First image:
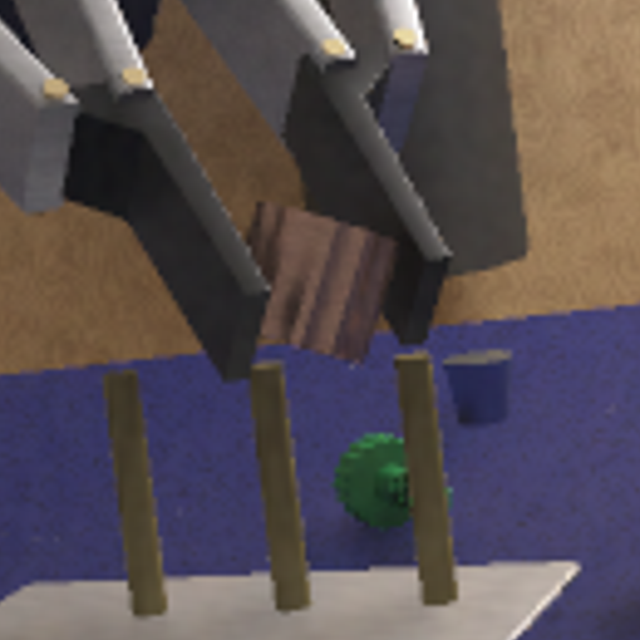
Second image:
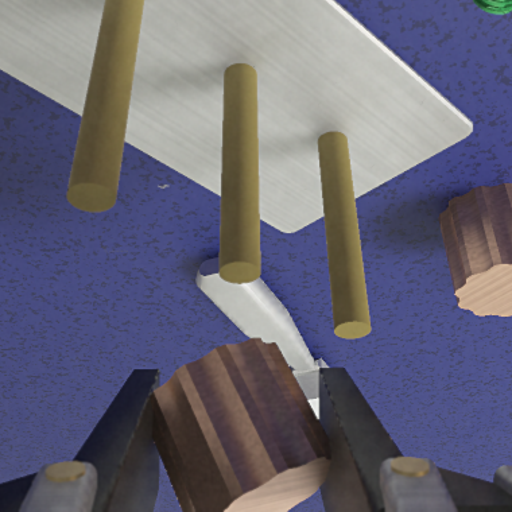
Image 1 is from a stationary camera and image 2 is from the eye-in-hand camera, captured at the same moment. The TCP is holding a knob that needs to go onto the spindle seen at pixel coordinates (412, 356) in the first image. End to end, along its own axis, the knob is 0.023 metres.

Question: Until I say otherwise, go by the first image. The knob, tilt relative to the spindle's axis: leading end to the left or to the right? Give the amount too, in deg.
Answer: left, 23°

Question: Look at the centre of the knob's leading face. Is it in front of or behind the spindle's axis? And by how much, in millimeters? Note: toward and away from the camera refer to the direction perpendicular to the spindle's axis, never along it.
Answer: in front, 15.4 mm

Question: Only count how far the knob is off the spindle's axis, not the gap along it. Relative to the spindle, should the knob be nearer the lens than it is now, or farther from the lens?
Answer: Farther

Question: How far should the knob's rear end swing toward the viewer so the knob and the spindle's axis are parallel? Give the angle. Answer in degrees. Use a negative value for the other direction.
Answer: +11

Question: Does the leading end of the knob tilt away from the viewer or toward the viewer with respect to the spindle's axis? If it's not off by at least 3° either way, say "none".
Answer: toward
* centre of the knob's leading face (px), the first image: (292, 344)
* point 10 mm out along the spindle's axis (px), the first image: (406, 303)
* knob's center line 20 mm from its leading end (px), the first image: (325, 237)
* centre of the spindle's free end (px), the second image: (352, 330)
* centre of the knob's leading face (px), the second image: (213, 382)
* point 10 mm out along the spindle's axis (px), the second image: (358, 382)
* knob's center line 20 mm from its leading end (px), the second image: (262, 486)
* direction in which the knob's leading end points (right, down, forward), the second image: [-0.46, -0.68, 0.57]
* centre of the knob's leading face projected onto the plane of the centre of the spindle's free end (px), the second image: (214, 343)
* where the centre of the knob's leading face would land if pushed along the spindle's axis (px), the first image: (297, 385)

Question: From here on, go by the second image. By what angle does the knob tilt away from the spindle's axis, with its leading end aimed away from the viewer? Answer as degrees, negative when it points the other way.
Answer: -2

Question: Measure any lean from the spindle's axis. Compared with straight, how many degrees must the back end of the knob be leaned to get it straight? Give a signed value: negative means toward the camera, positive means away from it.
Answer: -2°
